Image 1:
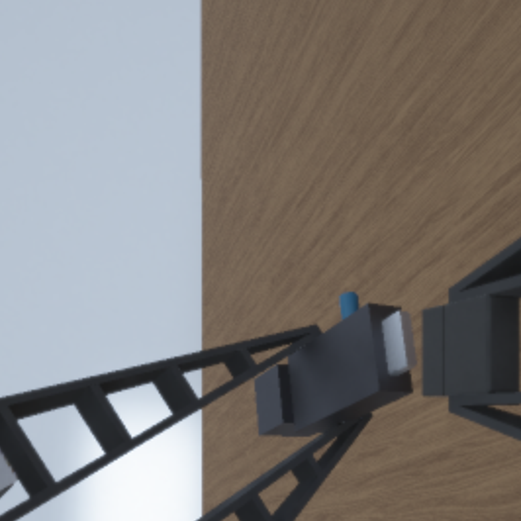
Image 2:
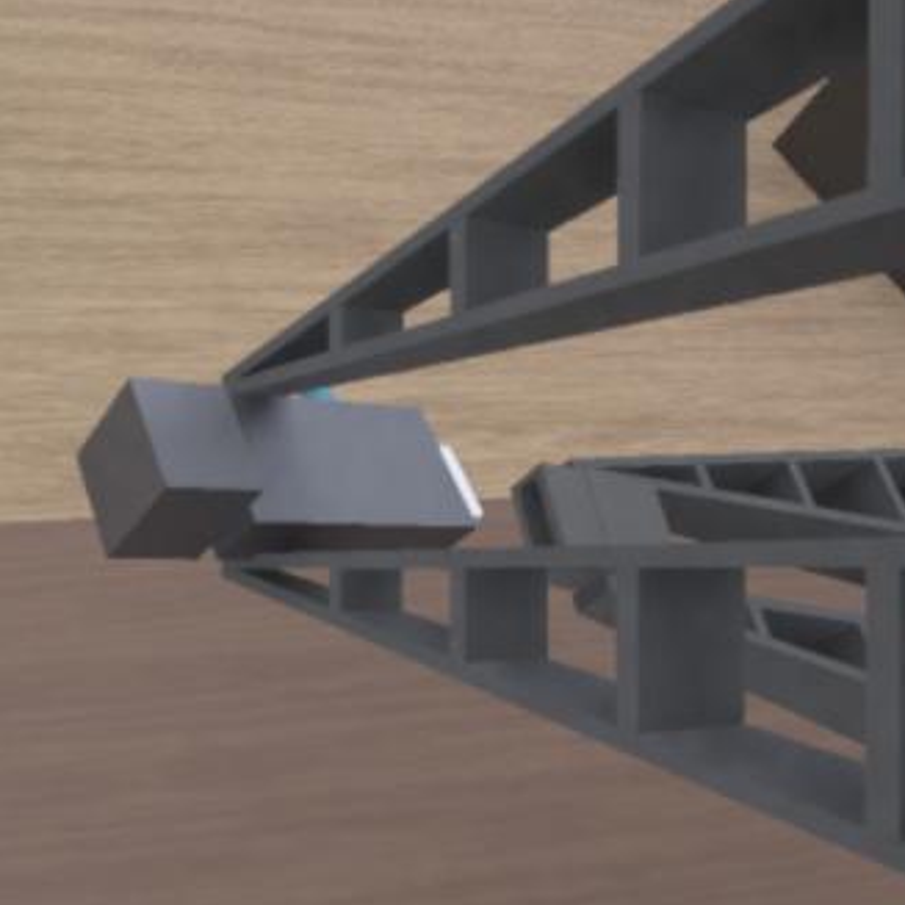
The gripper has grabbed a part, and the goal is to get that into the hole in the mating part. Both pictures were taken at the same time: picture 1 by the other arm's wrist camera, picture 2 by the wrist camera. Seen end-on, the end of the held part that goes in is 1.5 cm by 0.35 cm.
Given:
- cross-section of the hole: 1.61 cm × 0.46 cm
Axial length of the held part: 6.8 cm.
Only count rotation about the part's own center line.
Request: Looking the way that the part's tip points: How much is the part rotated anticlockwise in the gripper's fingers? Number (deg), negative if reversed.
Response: 31

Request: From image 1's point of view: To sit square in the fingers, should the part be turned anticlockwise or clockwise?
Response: anticlockwise

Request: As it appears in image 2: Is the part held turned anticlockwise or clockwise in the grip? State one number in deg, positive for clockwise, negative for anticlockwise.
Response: -31

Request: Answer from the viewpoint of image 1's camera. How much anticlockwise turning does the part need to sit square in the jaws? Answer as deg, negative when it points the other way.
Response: 31
